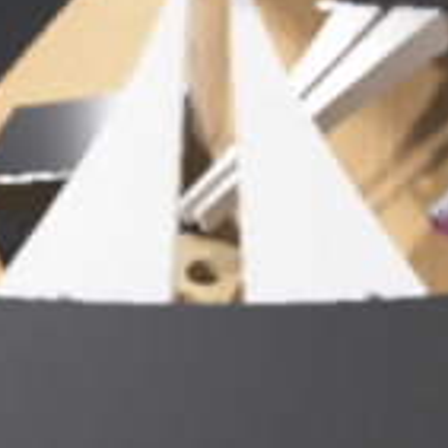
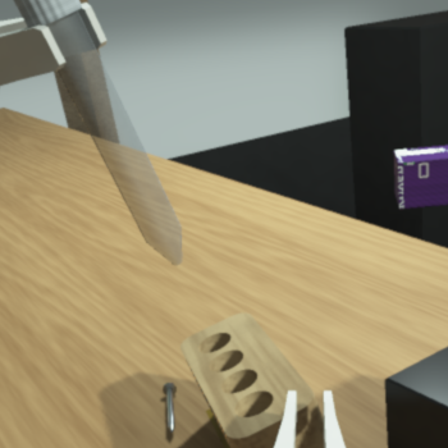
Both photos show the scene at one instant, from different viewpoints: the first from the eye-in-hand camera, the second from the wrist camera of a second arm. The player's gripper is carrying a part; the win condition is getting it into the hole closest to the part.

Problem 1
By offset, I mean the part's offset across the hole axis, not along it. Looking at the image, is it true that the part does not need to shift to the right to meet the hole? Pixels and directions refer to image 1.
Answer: Yes
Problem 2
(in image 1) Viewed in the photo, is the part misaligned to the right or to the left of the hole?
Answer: Right
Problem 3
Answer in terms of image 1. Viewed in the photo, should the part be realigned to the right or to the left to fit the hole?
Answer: Left
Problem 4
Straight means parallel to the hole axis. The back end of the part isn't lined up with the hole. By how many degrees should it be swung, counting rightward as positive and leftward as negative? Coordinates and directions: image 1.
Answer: -2°
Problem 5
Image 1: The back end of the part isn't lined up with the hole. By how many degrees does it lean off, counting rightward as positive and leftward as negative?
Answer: +2°
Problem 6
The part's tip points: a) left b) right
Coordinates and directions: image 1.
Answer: a
